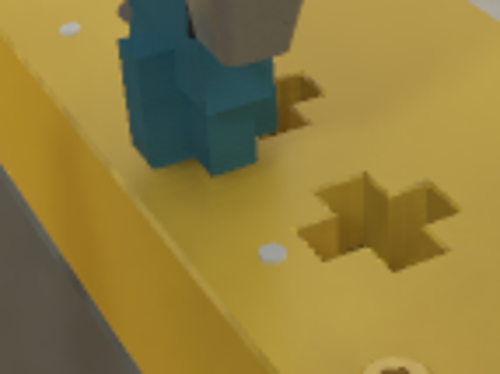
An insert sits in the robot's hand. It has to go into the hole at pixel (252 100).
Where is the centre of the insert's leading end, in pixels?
(206, 140)
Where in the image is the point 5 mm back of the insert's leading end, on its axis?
(200, 86)
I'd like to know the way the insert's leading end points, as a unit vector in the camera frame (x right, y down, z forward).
[0.06, 0.89, 0.46]
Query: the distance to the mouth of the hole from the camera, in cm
12.1 cm
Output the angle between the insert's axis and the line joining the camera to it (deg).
59.2°
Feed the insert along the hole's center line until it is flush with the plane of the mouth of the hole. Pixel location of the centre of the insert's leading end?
(207, 156)
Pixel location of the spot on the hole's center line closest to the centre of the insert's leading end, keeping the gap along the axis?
(252, 85)
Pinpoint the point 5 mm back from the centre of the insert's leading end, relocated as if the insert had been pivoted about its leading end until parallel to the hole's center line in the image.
(202, 86)
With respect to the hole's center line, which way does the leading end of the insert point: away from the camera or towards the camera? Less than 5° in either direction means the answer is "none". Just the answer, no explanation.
none
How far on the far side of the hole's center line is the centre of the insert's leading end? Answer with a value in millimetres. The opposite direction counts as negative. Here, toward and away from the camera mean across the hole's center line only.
-8.5
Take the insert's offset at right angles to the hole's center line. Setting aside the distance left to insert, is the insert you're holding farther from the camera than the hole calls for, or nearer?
Nearer
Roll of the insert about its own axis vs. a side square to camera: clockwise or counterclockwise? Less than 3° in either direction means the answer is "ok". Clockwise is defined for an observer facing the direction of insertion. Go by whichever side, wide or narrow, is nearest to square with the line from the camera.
Counterclockwise
